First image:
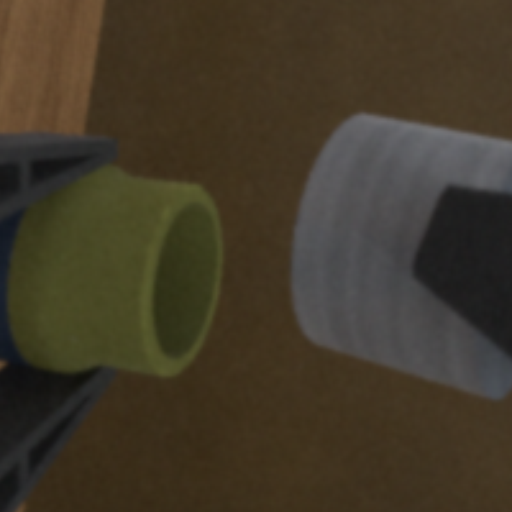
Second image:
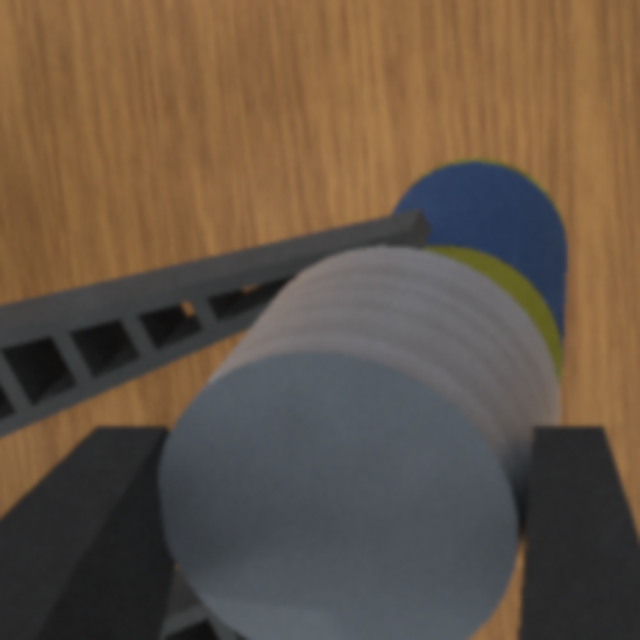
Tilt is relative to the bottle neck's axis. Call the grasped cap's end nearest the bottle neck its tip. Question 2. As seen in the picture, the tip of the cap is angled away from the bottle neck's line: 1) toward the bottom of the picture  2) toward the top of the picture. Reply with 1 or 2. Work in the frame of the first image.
2

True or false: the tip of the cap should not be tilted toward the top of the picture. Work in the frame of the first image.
True

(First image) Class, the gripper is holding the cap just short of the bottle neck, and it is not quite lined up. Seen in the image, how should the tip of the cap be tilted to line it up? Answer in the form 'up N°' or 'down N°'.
down 7°

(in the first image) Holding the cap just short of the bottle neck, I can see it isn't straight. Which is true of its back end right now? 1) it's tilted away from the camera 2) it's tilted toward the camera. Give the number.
2

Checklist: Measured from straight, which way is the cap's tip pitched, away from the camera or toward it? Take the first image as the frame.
The tip is pitched 8° away from the camera.

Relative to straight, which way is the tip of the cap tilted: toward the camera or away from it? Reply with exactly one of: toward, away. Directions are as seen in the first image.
away

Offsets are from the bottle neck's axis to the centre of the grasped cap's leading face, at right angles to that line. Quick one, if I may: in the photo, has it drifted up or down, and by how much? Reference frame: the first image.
Up, 8.7 mm

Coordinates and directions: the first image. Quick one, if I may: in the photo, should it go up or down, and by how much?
Down, 8.7 mm
